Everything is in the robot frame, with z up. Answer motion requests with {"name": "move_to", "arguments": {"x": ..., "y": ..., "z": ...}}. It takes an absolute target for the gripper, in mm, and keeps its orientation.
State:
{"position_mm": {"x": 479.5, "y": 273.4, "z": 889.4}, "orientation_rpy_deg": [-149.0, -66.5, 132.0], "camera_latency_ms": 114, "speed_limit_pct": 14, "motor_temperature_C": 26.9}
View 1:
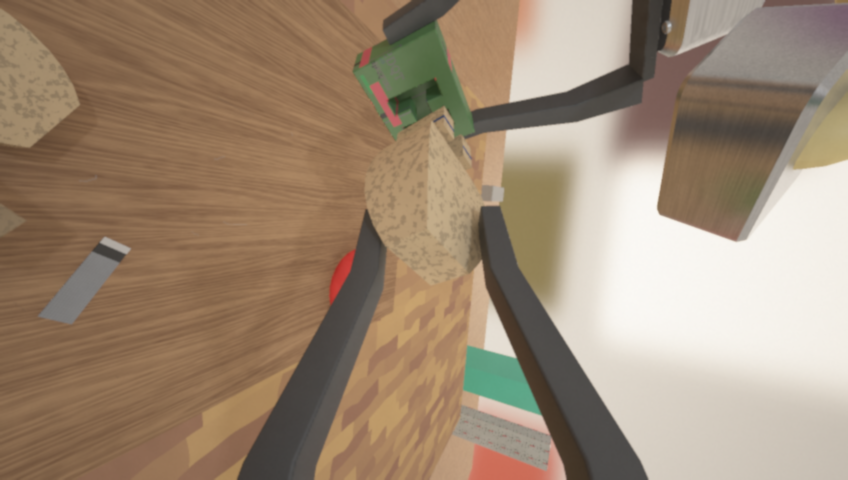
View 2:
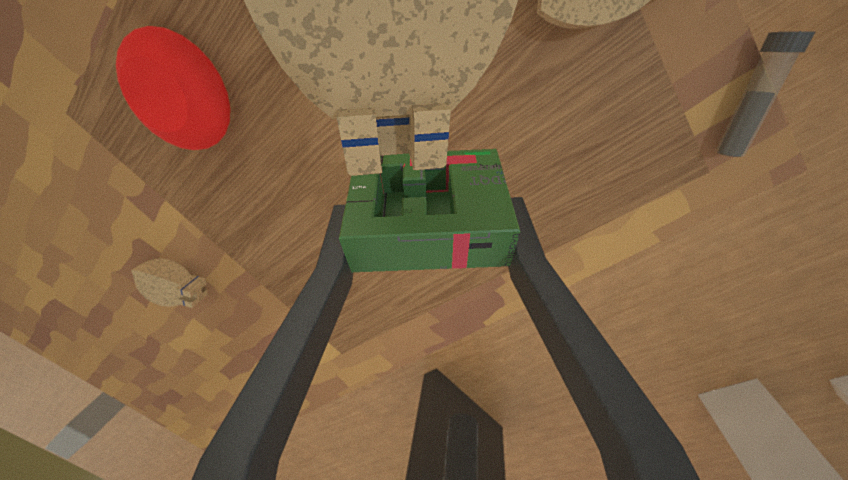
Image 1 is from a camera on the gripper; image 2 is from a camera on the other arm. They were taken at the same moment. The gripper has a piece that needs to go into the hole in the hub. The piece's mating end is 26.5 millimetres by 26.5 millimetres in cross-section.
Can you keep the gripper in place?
{"name": "move_to", "arguments": {"x": 479.5, "y": 273.4, "z": 889.4}}

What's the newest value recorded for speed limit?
14%
